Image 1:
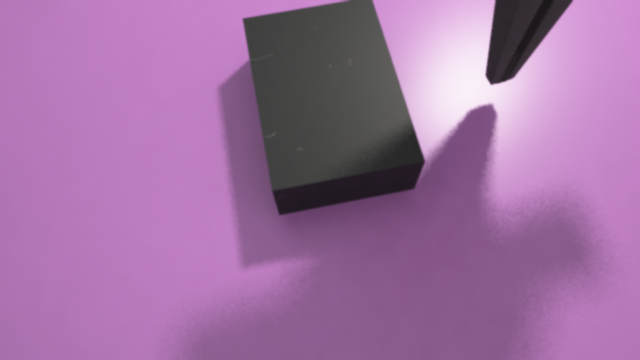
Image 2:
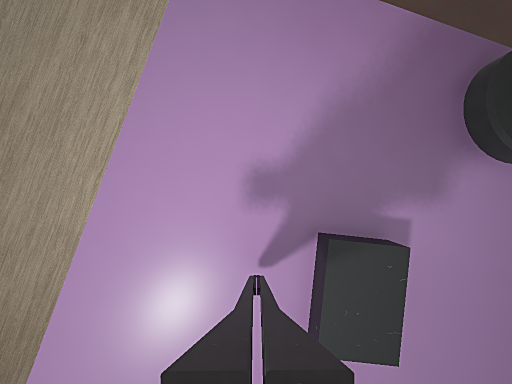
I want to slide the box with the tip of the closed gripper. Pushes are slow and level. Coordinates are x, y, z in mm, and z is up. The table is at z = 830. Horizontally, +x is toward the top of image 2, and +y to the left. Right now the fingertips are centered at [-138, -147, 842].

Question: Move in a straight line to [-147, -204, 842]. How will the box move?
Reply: It slides along with almost no turn.

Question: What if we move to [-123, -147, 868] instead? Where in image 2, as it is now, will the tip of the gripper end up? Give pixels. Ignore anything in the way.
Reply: [256, 271]

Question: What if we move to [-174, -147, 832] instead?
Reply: [256, 318]

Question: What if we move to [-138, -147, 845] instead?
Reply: [256, 280]

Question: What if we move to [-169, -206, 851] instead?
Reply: [338, 327]
